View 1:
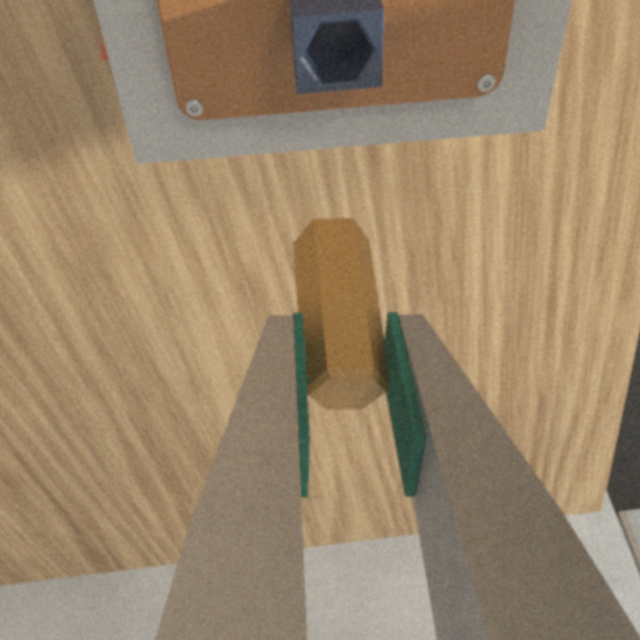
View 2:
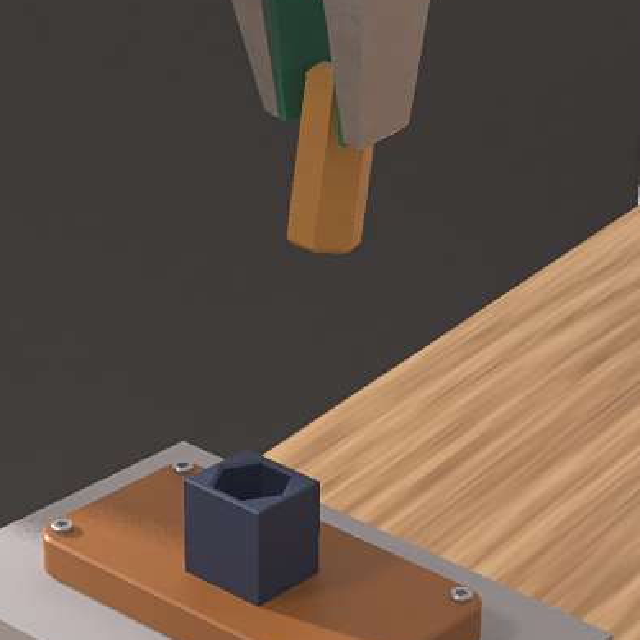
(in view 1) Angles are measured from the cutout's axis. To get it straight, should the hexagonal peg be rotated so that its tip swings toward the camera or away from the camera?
Away from the camera
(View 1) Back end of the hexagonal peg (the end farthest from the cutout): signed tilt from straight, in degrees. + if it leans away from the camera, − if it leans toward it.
10°
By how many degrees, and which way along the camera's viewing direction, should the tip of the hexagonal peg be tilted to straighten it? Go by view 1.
10° away from the camera
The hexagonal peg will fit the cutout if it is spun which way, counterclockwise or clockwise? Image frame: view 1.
counterclockwise
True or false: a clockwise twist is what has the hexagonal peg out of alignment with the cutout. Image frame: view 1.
True
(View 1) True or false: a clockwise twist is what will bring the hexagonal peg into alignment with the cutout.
False
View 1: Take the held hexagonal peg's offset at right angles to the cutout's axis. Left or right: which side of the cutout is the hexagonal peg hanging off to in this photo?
left
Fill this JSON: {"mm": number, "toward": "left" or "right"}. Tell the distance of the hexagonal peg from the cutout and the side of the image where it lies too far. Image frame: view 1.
{"mm": 8, "toward": "left"}
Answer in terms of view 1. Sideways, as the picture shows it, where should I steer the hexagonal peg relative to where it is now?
Further right
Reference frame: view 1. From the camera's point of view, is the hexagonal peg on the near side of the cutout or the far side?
The far side.
